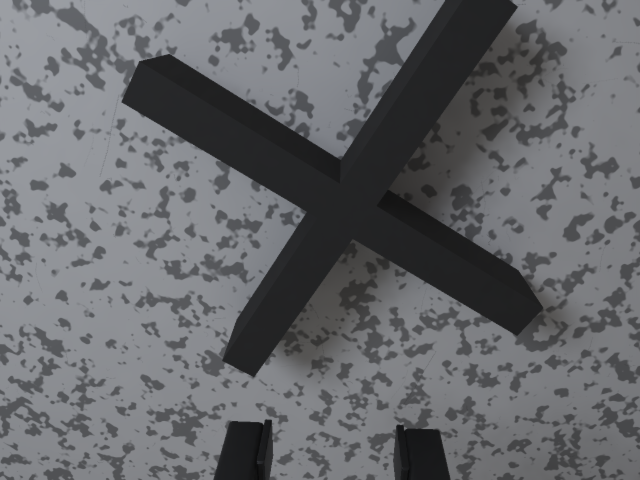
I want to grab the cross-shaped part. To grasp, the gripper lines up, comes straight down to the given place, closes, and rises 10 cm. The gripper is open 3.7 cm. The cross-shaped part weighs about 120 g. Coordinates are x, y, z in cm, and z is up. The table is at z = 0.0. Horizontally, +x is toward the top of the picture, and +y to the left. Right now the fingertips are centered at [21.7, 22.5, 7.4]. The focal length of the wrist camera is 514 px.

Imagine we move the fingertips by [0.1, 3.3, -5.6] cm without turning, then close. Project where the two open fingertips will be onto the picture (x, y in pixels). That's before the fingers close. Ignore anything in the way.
[209, 329] and [299, 333]

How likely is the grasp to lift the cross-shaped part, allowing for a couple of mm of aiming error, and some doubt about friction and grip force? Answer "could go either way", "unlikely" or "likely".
likely

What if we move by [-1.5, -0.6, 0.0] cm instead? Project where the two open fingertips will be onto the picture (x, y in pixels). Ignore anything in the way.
[293, 473] and [411, 478]

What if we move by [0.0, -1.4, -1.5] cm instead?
[321, 403] and [434, 408]

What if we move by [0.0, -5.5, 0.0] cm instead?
[454, 443] and [579, 448]

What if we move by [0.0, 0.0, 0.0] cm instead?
[274, 437] and [395, 442]

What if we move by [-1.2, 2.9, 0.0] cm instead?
[185, 462] and [301, 467]

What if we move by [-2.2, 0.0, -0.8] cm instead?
[278, 467] and [388, 472]
